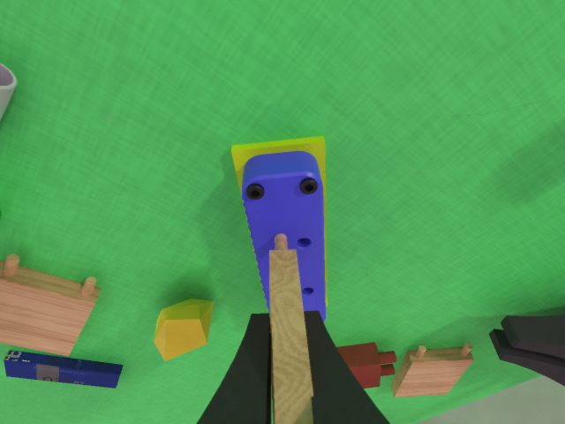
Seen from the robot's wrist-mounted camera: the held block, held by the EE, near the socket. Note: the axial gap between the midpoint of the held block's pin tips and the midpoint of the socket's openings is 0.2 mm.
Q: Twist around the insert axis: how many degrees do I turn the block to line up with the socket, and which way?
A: 7°, counterclockwise
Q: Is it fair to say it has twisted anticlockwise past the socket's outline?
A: No
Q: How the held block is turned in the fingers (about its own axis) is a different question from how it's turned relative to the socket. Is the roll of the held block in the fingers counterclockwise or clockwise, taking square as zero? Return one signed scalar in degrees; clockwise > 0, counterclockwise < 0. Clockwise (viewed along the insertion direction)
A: 3
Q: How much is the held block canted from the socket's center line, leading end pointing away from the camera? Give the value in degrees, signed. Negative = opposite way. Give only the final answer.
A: 0
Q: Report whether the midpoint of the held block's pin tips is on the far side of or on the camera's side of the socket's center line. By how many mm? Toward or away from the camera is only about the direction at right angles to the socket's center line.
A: 5.4 mm to the camera's side
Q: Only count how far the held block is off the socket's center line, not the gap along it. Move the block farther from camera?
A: Yes
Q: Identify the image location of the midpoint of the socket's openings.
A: (305, 269)
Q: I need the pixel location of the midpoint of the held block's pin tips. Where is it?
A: (279, 264)
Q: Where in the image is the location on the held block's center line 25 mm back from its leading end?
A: (283, 313)
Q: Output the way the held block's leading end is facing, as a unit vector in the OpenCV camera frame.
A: [-0.07, -0.66, 0.75]
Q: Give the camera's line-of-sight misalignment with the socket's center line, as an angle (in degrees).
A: 51
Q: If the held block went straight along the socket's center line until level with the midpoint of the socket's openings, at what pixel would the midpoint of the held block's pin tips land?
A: (279, 264)
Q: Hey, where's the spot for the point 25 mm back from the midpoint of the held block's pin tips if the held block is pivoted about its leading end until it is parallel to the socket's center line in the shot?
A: (282, 313)
